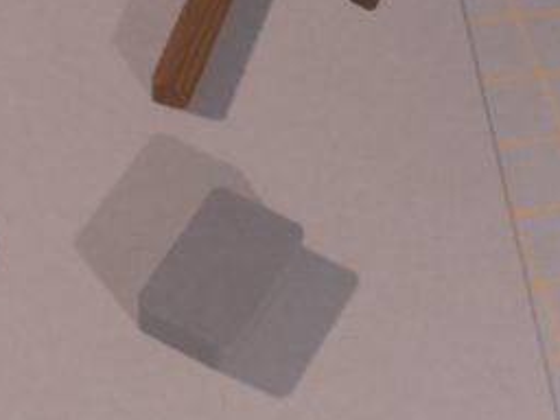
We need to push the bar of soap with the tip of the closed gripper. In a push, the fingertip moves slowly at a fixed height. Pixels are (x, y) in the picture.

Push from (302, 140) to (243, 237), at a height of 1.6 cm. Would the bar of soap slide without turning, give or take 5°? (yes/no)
yes
